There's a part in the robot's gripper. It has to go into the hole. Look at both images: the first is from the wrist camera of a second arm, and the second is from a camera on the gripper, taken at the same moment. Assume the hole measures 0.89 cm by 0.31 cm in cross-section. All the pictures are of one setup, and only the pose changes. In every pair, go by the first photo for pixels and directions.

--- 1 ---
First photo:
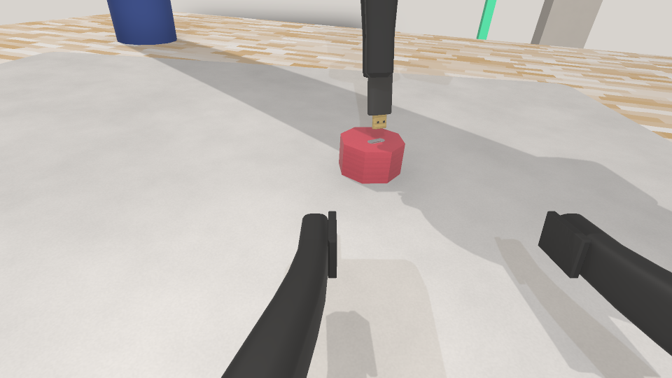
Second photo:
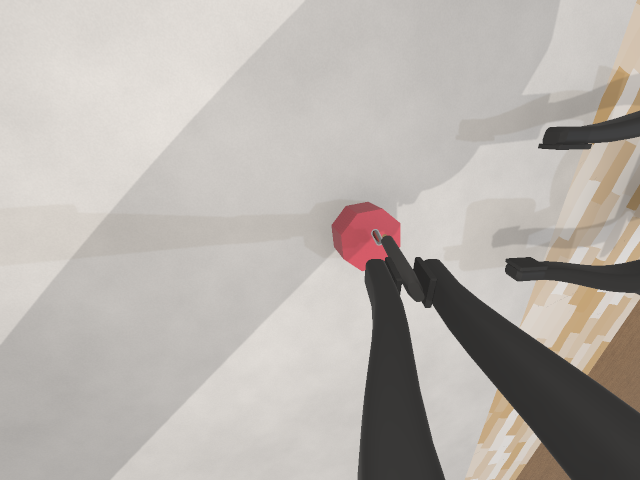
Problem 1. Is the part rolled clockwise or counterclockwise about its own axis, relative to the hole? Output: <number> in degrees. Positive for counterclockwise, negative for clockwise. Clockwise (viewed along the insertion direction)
1

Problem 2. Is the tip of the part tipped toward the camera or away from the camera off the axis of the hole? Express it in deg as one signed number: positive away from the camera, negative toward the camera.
-13

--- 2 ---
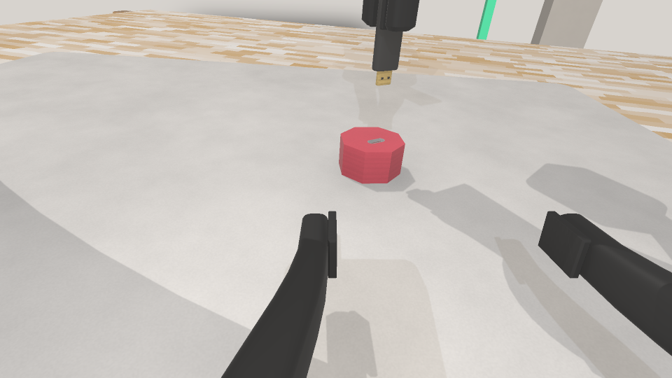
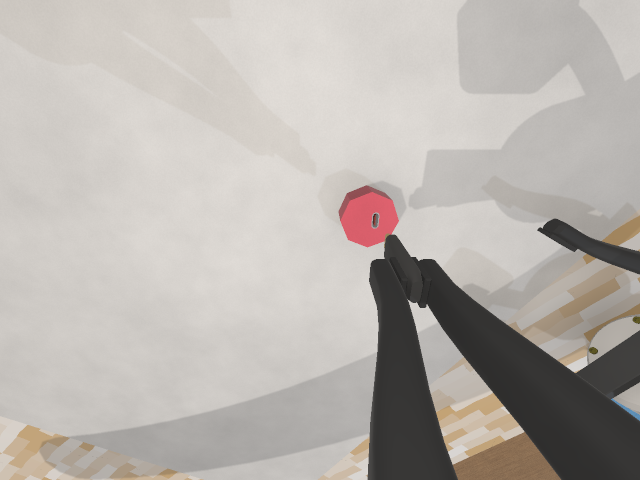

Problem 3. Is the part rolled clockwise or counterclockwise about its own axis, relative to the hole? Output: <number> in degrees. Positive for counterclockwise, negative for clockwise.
0

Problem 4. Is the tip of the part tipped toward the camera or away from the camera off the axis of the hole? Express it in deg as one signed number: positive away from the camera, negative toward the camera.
0

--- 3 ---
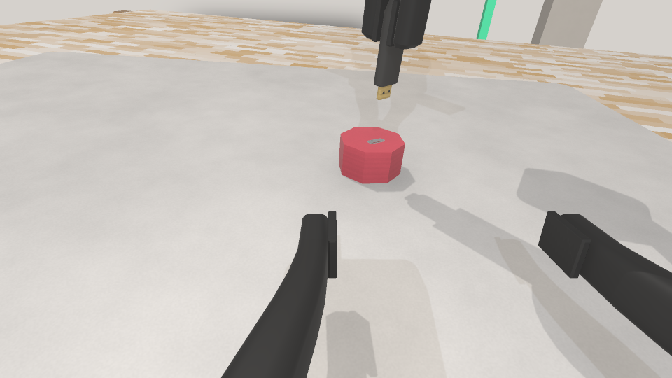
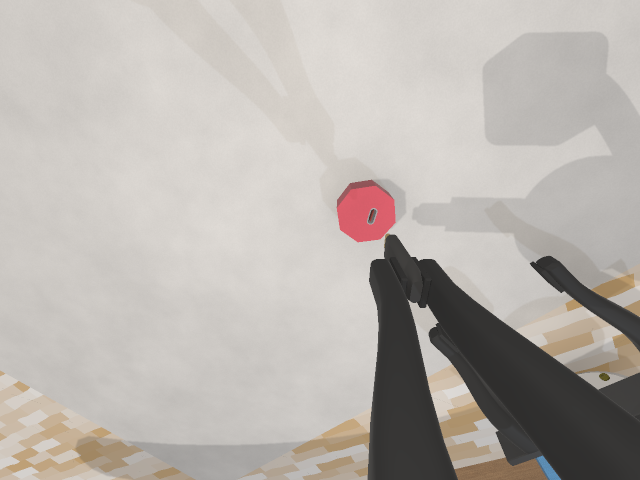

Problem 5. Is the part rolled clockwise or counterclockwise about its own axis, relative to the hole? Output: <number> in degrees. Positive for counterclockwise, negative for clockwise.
13

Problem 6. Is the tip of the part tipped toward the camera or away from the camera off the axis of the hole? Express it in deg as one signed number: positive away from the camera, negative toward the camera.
3

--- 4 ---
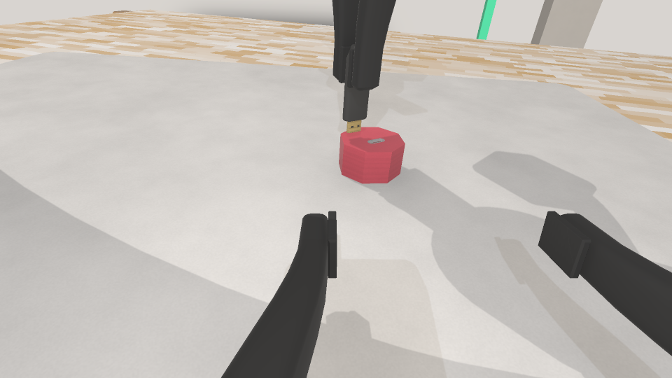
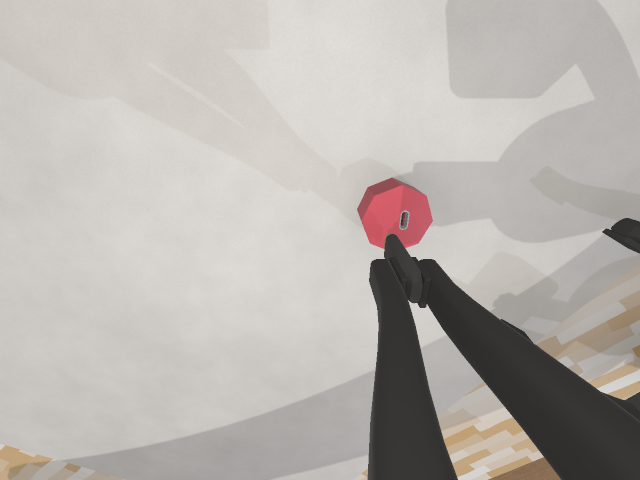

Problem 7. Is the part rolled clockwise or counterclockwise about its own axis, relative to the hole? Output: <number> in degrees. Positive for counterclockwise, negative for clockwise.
0

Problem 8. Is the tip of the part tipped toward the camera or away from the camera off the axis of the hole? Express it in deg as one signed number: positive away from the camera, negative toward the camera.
0

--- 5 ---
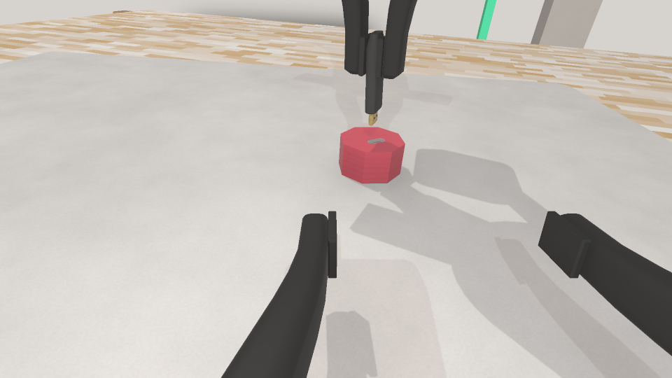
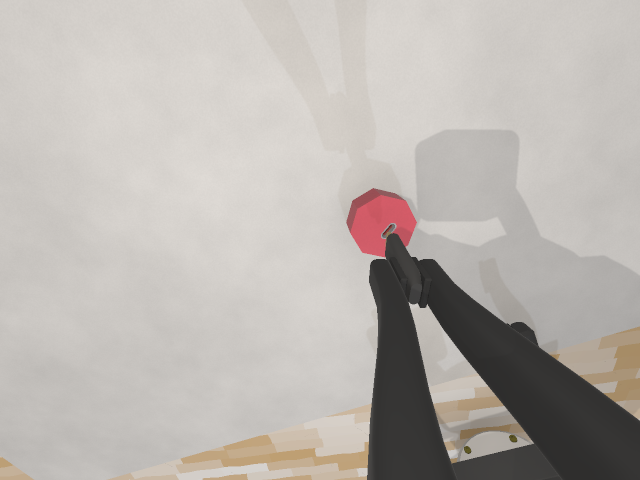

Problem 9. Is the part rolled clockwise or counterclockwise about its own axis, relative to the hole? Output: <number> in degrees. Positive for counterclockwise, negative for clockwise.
36

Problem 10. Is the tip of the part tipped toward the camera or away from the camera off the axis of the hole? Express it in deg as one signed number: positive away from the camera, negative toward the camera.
3

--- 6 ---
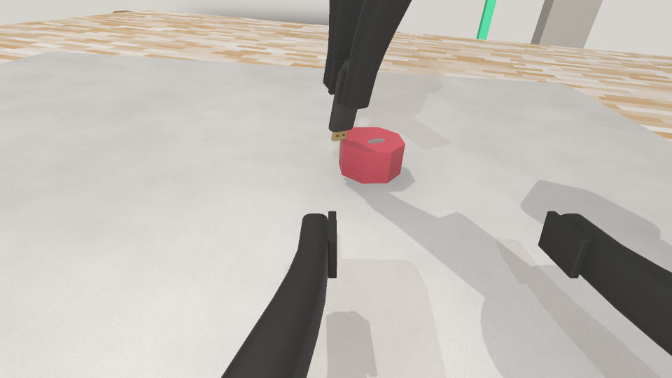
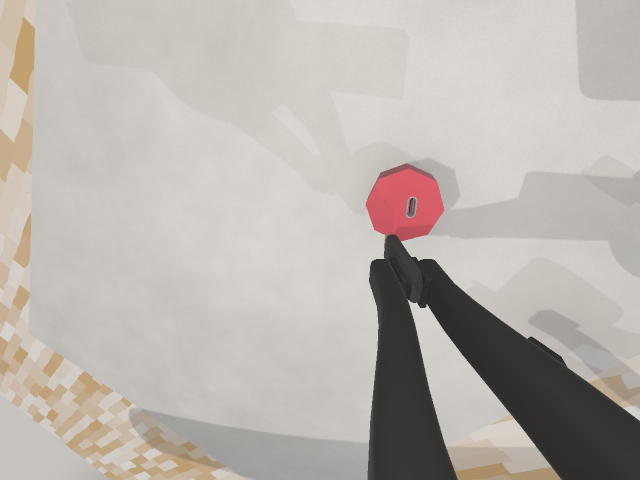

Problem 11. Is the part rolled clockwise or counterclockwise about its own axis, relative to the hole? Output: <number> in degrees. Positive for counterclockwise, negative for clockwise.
-1

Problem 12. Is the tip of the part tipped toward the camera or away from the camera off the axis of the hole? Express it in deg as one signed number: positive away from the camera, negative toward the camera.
12
